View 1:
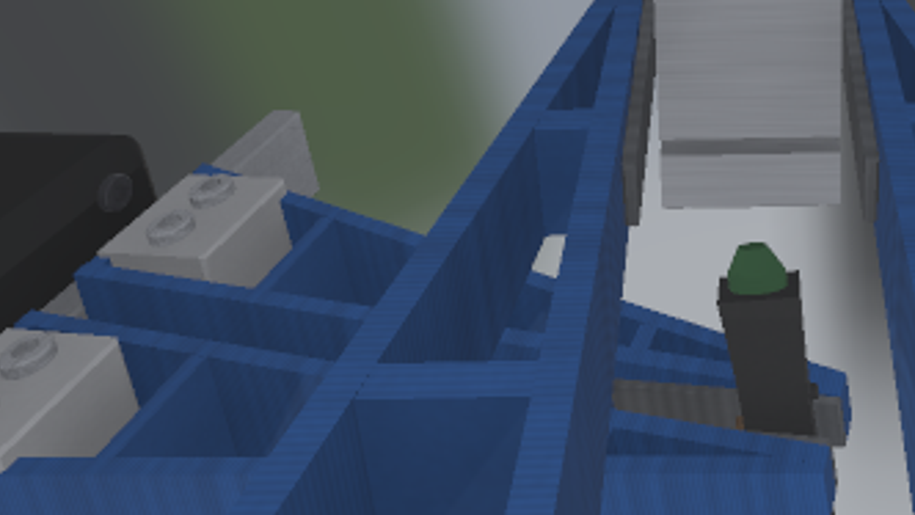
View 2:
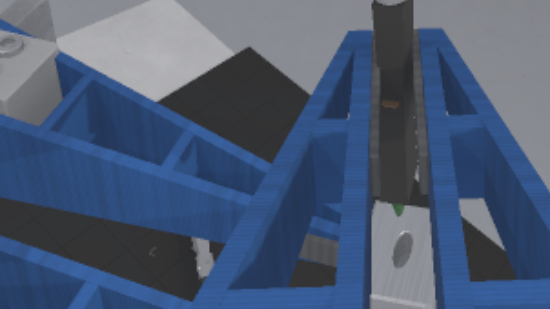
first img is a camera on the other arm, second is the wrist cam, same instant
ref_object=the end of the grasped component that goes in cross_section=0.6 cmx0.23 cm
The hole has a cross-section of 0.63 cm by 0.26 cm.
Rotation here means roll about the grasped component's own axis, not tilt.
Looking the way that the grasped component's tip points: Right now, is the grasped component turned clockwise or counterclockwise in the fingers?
Clockwise
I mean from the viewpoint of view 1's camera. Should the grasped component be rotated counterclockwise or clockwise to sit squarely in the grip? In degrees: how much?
11.9° clockwise
